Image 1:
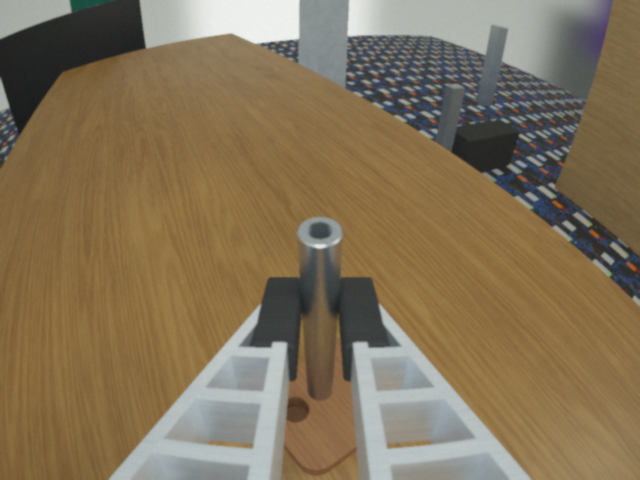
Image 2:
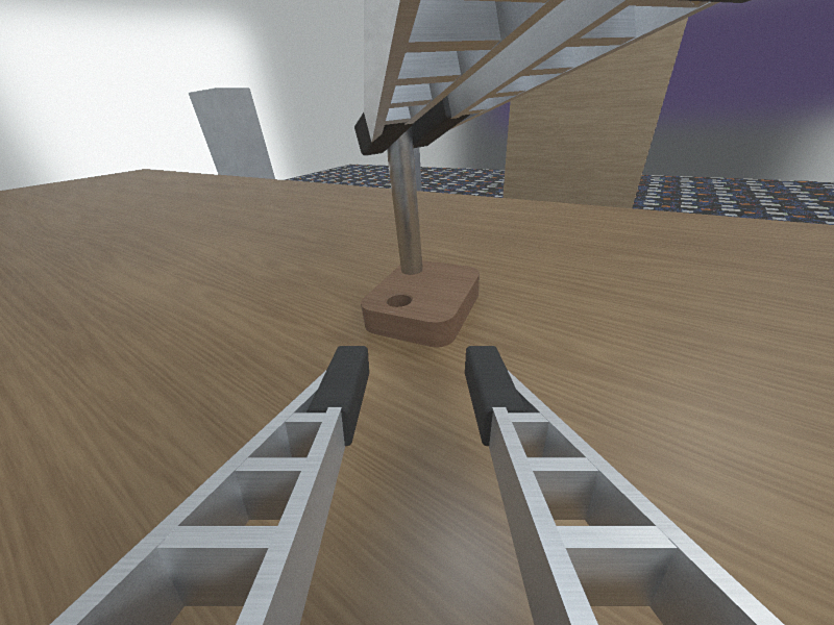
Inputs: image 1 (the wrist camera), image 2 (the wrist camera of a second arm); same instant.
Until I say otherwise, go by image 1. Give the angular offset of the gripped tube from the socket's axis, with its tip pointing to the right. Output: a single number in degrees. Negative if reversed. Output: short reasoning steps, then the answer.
Tip at [320, 389]
50 mm back along its center line: [320, 328]
If it were straight, that would be at [323, 328]
The difference has a component of 3.4 px to the left
At about 3.0 px/mm, that's 3.4 / 3.0 = 1.1 mm
Its back end leans asin(1.1 / 50) = 1° that way, so its tip points to the right
Answer: 1

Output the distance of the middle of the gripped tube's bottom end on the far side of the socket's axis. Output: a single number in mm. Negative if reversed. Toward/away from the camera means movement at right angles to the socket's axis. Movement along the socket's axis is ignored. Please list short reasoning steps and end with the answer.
Image 1: tip at [320, 389], socket at [294, 408]
Image 2: tip at [412, 269], socket at [399, 299]
Let g be the gap along the axis, d the offset away from image 1's camera, and s the offset to the right in image 1
s ≈ 11.6 mm
In image 1 it looks 7.9 mm out along the axis: 0.36 g + 0.93 d - 0.09 s = 7.9
In image 2 it looks 14.9 mm out along the axis: 0.87 g + 0.45 d + 0.21 s = 14.9
Solving: g = 11.7 mm, d = 5.1 mm
Answer: 5.1
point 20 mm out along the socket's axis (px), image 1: [293, 392]
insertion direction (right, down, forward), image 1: [-0.02, 0.74, 0.67]
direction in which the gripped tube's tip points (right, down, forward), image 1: [0.00, 0.74, 0.67]
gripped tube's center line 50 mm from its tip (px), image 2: [401, 166]
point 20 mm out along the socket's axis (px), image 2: [395, 264]
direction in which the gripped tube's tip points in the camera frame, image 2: [0.08, 0.83, 0.55]
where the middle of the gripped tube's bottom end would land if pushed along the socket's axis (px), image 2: [413, 289]
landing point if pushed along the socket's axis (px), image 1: [319, 399]

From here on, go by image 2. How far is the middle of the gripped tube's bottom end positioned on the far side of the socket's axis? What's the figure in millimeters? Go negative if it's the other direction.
9.6

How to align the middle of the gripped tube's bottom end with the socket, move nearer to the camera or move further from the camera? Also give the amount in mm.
nearer, 9.6 mm
